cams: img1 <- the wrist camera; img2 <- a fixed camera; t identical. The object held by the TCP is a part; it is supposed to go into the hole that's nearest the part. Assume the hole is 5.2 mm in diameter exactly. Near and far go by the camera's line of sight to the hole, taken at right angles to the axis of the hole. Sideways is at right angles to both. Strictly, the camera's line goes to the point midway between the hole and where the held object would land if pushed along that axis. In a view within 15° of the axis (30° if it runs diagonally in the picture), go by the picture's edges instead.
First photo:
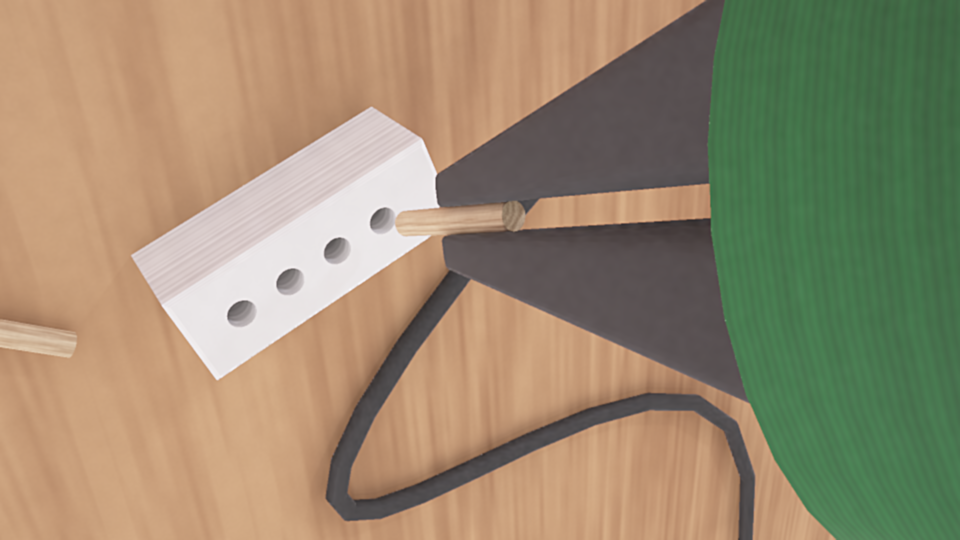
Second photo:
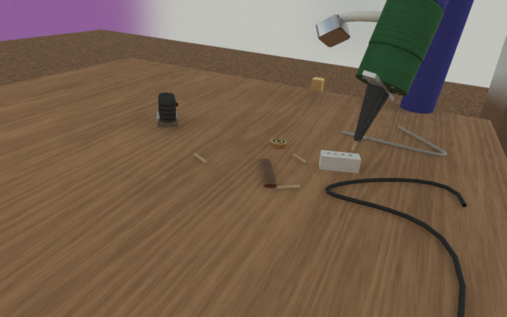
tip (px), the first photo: x=406, y=223
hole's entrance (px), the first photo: x=382, y=220
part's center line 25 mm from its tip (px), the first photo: x=498, y=216
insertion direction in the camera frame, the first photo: [-0.53, -0.41, 0.74]
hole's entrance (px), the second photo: x=350, y=155
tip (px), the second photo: x=352, y=150
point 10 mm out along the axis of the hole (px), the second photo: x=351, y=148
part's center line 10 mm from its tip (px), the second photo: x=355, y=143
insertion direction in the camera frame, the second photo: [-0.08, 0.90, 0.42]
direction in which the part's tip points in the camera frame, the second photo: [-0.37, 0.92, 0.12]
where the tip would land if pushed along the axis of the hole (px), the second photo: x=351, y=154
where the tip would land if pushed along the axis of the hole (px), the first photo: x=387, y=208
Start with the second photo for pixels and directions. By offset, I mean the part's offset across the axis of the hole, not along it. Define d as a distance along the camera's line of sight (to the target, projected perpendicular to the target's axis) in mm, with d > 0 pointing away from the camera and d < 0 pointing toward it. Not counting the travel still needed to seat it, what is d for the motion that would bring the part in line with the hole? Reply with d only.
-1.8
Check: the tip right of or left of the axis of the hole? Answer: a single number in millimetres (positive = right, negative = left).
1.4
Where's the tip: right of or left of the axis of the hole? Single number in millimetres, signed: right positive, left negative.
1.4
